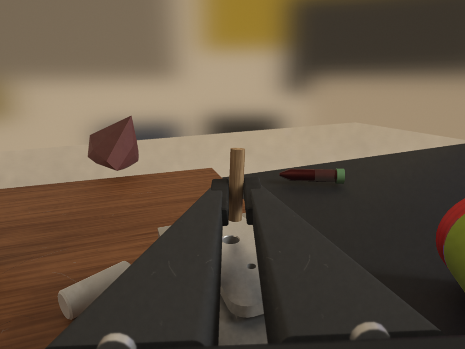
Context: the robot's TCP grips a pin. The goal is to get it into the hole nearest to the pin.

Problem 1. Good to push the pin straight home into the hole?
No. Swing the pin's back end 3 degrees left and 4 degrees toward the camera, pivoting on its lower end. Shift the pin 1.9 mm left and 6.0 mm toward the camera. Then guide it straight in.
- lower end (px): [234, 219]
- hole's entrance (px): [230, 239]
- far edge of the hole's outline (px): [230, 235]
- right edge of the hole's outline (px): [239, 239]
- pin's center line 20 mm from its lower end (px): [236, 178]
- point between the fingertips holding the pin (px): [235, 185]
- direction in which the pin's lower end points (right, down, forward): [-0.04, 0.98, 0.22]
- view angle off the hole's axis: 61 degrees
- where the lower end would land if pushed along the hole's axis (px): [234, 233]
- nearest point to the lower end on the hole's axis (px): [230, 225]
